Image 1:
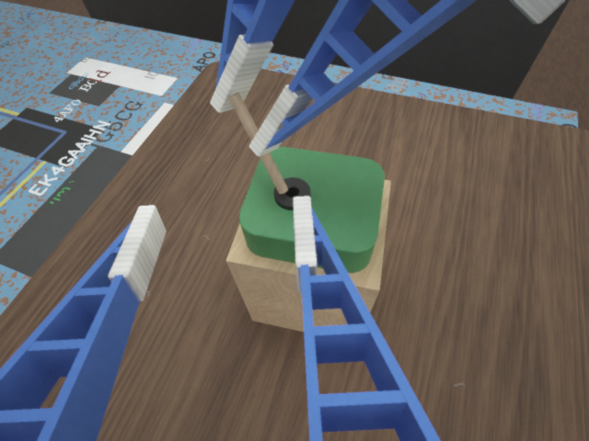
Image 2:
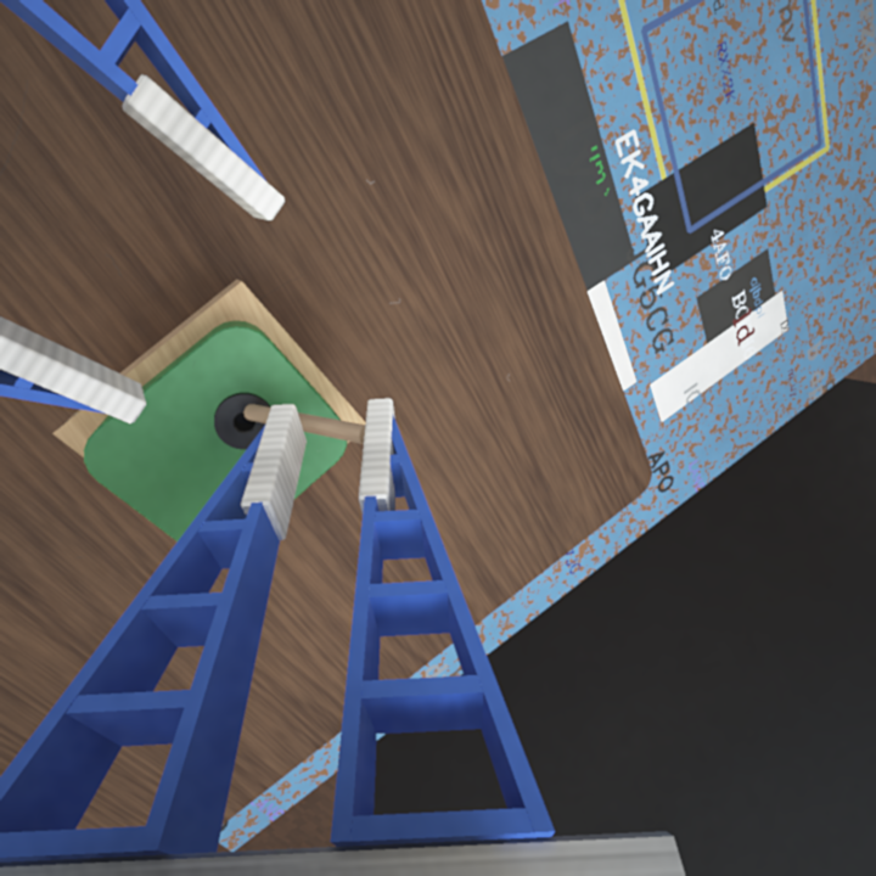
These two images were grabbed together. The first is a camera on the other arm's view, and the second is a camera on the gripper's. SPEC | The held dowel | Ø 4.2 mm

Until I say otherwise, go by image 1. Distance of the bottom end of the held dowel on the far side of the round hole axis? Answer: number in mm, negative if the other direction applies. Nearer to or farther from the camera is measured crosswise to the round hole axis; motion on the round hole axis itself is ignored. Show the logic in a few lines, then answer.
Image 1: tip at (283, 190), round hole at (292, 191)
Image 2: tip at (251, 412), round hole at (245, 422)
Let g be the gap along the axis, d the offset away from image 1's camera, and s the offset to the right in image 1
s ≈ -3.5 mm
In image 1 it looks 0.5 mm out along the axis: 0.62 g + 0.79 d + 0.02 s = 0.5
In image 2 it looks 1.8 mm across the axis (right is positive): 0.81 d - 0.58 s = 1.8
Solving: g = 1.3 mm, d = -0.3 mm
Answer: -0.3

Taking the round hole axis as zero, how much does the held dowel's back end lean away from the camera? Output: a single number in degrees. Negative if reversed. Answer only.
26
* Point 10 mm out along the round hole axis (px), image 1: (291, 175)
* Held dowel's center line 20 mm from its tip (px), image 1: (261, 148)
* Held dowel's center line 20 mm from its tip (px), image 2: (301, 422)
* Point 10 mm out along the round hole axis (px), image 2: (246, 433)
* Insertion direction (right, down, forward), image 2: [-0.36, -0.28, 0.89]
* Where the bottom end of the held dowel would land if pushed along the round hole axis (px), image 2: (251, 411)
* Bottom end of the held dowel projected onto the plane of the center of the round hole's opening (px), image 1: (283, 192)

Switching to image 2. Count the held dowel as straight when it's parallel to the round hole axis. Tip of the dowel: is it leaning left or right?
Left.

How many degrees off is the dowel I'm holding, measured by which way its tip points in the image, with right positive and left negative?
-33°
